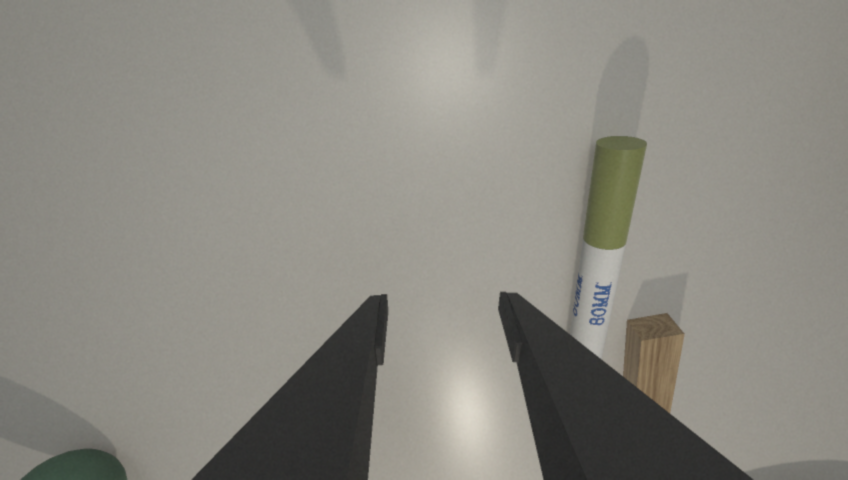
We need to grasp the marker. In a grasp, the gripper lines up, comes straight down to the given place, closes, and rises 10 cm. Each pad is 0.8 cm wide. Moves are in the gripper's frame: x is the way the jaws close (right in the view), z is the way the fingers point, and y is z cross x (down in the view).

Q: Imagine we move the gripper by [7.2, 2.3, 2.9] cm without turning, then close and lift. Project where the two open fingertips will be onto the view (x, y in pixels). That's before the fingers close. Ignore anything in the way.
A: [555, 296] and [641, 294]

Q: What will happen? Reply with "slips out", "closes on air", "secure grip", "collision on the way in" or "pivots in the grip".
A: secure grip
